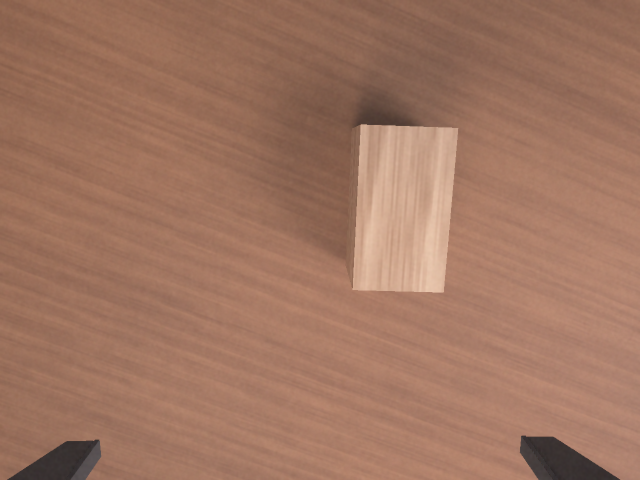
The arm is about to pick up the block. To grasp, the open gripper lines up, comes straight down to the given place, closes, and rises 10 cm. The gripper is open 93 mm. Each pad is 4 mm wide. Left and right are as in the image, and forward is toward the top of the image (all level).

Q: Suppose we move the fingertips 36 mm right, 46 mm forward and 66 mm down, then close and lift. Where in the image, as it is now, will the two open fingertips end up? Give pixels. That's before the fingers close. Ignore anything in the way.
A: [280, 204] and [550, 204]

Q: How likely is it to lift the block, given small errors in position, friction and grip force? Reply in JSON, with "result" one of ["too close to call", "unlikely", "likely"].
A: {"result": "unlikely"}

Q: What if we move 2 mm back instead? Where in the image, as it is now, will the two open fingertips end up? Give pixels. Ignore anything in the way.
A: [101, 454] and [519, 450]

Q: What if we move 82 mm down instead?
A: [193, 315] and [429, 314]

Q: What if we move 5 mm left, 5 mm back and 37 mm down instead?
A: [141, 383] and [450, 381]

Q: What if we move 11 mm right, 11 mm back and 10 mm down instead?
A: [169, 461] and [544, 457]
